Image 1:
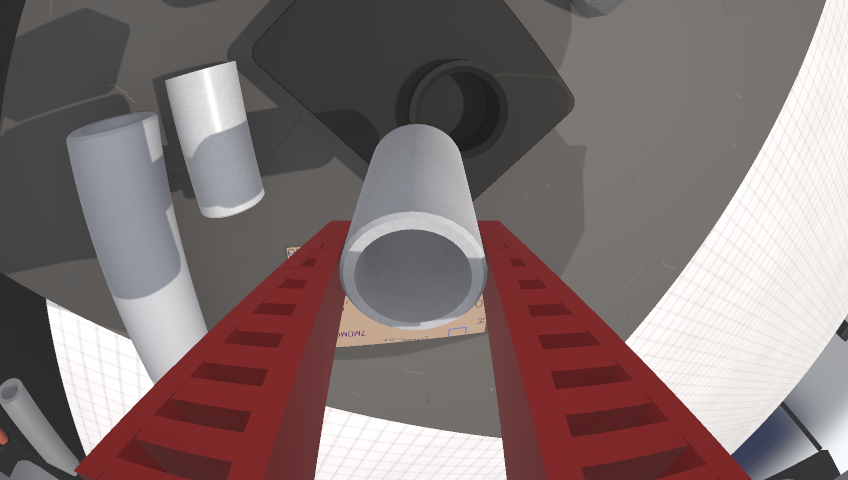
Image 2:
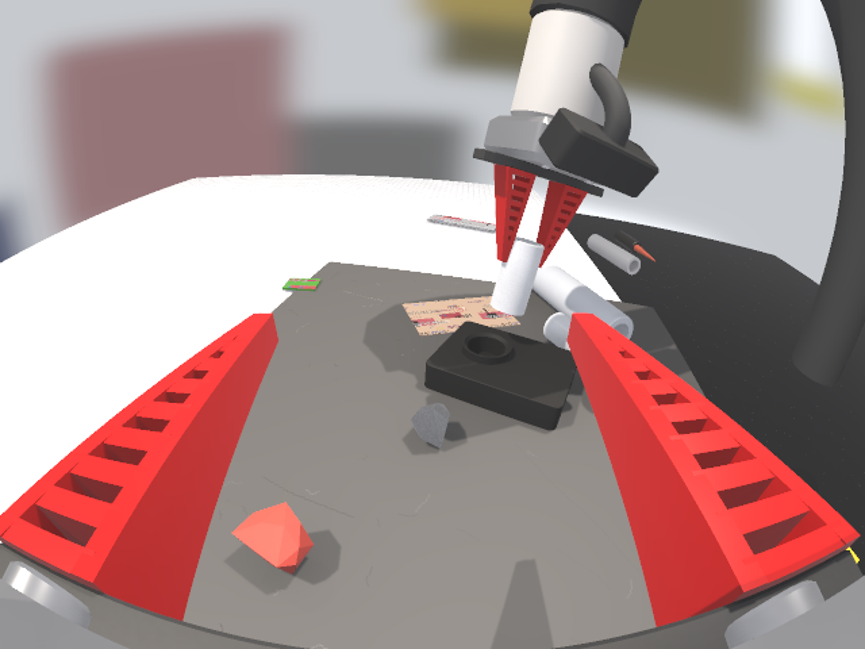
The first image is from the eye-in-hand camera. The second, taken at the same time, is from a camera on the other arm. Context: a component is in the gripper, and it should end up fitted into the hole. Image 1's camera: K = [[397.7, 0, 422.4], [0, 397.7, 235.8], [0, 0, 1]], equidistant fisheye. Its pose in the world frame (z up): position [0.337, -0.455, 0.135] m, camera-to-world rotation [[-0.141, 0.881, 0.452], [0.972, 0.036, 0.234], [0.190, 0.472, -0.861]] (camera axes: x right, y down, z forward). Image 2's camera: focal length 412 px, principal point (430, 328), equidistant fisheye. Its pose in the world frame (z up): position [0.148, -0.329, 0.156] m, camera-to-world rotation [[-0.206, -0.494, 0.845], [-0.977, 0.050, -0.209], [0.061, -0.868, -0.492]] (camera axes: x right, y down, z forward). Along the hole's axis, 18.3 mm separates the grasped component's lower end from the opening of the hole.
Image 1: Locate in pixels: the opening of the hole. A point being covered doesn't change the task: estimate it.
(463, 113)
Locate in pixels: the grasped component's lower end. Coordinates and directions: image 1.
(416, 167)
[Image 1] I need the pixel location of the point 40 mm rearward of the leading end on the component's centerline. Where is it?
(413, 259)
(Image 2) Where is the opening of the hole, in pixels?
(487, 343)
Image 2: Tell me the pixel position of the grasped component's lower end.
(507, 308)
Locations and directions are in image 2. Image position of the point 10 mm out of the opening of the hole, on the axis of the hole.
(489, 330)
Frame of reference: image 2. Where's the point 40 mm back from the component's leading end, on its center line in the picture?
(524, 249)
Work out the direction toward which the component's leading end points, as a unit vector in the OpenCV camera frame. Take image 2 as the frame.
[-0.22, 0.90, 0.38]
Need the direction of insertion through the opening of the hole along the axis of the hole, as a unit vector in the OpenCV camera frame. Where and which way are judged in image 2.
[-0.06, 0.87, 0.49]
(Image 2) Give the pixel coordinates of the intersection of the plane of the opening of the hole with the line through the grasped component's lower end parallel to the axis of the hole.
(503, 332)
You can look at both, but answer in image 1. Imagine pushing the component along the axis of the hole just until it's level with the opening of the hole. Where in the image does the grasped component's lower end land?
(405, 148)
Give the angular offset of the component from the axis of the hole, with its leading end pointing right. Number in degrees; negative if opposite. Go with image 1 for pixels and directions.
+10.9
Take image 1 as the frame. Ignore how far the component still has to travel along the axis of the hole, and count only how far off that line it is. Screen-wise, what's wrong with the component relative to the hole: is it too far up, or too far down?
It's too far down on the screen.
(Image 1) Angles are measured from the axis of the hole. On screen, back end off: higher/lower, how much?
Lower, 3.1°
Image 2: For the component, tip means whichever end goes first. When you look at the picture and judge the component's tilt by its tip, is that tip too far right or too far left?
The tip is too far left.
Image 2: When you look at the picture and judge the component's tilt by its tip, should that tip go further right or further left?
The tip should go further right.
